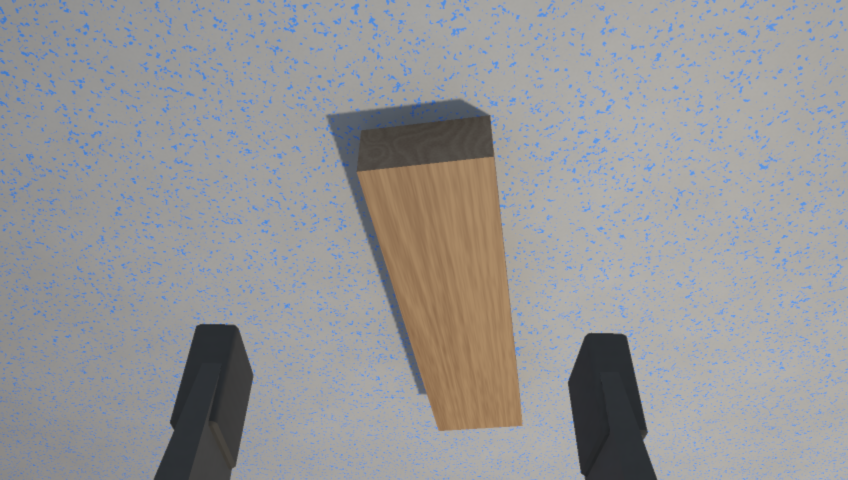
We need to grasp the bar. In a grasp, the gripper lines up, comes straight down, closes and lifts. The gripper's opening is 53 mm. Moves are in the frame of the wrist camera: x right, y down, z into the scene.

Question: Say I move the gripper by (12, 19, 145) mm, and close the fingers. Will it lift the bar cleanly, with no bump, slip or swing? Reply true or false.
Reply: false

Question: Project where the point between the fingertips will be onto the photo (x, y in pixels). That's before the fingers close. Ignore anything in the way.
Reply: (450, 340)

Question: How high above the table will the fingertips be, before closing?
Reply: 25 mm

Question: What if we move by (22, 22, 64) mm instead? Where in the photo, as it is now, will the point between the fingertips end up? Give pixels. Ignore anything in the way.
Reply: (503, 398)

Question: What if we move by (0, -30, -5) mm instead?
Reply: (411, 168)

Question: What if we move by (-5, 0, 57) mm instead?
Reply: (396, 315)

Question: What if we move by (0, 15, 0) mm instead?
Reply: (411, 446)

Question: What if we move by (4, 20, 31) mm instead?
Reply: (435, 428)

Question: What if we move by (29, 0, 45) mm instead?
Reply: (541, 321)

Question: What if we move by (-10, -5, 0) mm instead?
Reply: (349, 321)

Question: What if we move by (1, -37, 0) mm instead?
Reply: (418, 128)
